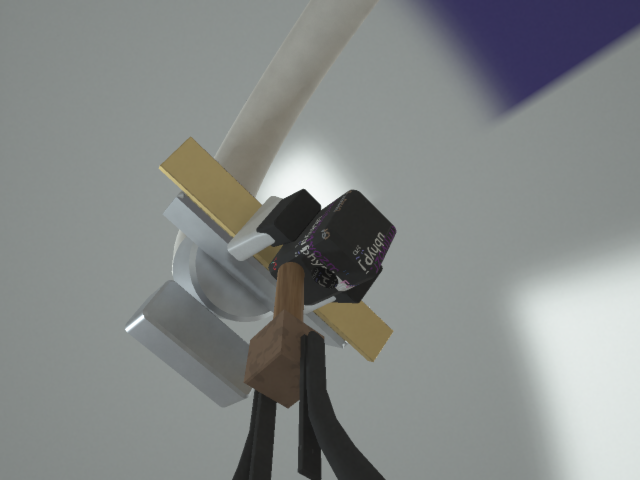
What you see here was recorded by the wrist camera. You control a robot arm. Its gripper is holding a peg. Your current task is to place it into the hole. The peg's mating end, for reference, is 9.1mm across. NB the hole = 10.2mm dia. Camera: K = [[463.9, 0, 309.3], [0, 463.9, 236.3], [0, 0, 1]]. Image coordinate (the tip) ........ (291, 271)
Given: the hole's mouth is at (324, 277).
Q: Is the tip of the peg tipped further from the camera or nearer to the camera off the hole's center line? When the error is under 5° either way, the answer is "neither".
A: Further
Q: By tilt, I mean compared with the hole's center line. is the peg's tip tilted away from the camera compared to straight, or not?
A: yes
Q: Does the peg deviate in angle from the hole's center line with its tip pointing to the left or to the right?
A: Left
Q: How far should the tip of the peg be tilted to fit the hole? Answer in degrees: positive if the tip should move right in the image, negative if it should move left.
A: +17°
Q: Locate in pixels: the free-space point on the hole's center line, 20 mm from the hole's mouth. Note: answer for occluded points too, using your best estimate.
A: (298, 322)
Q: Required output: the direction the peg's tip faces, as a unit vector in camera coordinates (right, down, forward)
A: [0.00, -0.51, 0.86]
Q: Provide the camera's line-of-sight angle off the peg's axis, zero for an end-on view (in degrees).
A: 35°
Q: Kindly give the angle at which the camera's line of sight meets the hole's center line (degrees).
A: 54°
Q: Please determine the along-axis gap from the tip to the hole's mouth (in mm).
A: 2.5 mm
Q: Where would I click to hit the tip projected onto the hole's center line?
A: (321, 282)
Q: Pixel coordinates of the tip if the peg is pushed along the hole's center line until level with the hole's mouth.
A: (294, 266)
